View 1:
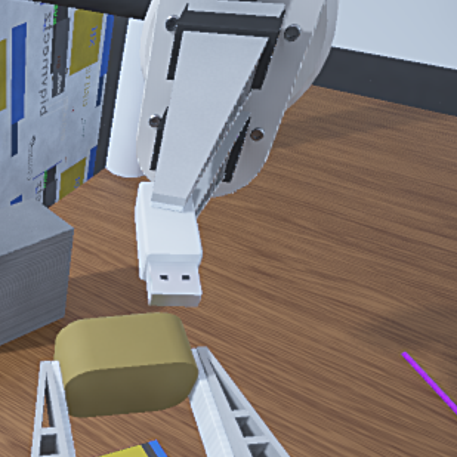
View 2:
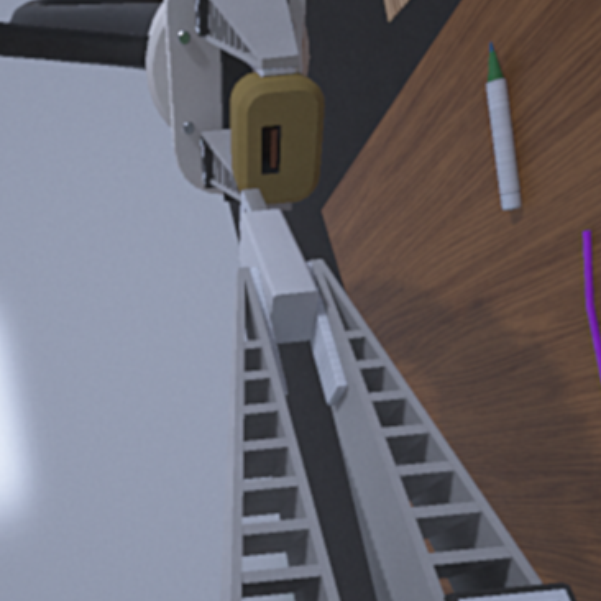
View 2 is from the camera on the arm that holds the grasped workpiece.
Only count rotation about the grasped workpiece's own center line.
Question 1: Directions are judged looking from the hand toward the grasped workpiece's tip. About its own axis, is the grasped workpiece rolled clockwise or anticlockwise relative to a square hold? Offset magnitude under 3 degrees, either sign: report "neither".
neither
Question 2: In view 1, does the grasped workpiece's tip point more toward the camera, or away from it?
Toward
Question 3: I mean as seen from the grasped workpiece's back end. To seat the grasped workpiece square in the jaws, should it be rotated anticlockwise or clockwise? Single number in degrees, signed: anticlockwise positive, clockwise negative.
0
